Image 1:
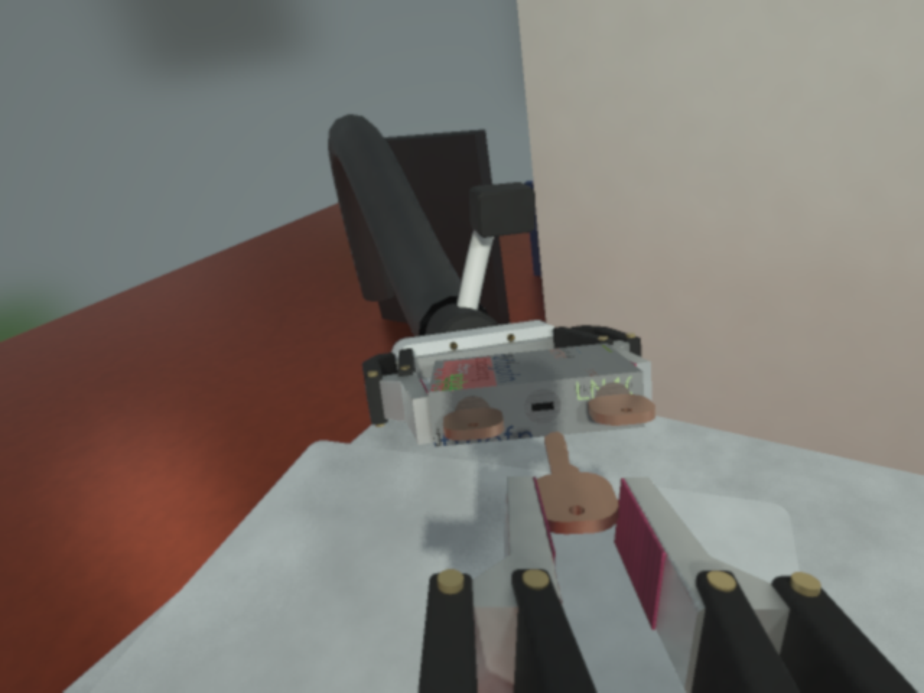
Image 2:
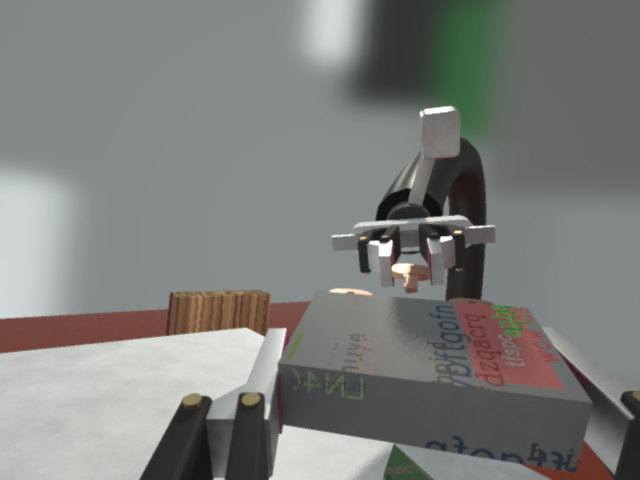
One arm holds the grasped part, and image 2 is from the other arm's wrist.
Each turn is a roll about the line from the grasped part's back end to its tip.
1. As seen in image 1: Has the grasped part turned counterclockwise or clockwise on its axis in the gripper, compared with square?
Counterclockwise
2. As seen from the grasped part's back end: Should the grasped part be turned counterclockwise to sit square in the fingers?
No
